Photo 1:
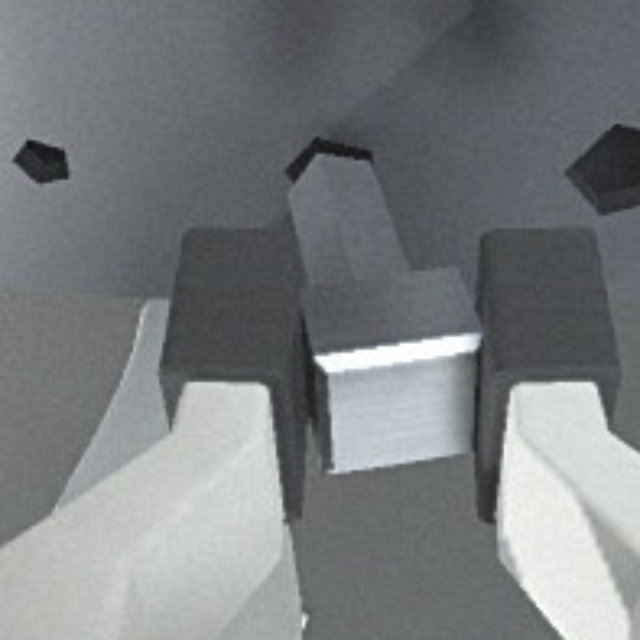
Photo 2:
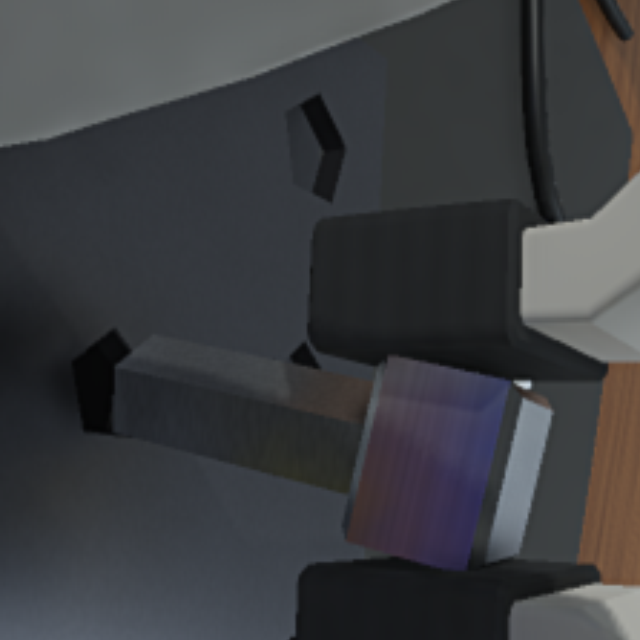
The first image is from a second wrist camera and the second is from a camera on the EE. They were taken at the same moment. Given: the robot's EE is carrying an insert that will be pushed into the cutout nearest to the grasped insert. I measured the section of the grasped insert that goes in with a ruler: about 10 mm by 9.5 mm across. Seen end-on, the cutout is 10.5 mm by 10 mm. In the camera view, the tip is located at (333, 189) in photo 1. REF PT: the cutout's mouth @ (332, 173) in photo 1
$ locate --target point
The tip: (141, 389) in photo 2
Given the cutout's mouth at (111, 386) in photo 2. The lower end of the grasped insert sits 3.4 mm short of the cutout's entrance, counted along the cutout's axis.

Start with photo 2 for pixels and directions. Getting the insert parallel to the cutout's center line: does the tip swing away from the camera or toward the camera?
Away
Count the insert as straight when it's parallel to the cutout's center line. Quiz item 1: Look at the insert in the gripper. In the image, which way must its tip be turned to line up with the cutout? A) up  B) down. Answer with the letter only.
B
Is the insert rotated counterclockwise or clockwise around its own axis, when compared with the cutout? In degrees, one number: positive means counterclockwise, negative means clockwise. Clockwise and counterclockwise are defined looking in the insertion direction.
0
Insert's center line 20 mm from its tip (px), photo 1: (366, 297)
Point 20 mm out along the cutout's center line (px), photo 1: (325, 302)
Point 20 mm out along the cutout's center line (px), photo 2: (282, 380)
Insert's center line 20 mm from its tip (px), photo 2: (331, 435)
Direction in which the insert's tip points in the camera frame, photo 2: [-0.92, -0.24, 0.31]
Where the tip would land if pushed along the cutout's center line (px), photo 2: (115, 390)
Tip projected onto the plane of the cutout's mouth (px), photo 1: (334, 169)
